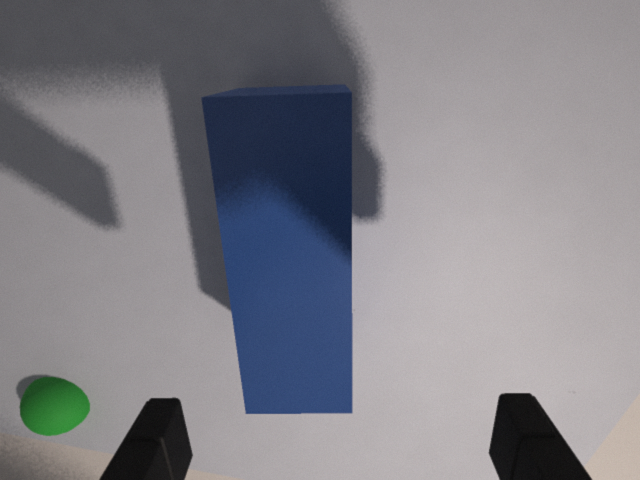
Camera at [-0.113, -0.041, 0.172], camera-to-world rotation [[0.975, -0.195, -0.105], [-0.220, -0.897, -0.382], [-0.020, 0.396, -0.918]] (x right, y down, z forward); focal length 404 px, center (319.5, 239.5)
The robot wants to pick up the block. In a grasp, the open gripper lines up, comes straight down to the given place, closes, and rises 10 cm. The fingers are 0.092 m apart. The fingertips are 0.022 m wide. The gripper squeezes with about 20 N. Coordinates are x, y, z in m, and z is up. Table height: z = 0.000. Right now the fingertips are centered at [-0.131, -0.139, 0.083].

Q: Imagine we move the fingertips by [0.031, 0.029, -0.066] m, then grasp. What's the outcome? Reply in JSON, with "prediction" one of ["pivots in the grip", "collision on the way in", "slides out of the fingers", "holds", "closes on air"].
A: {"prediction": "collision on the way in"}
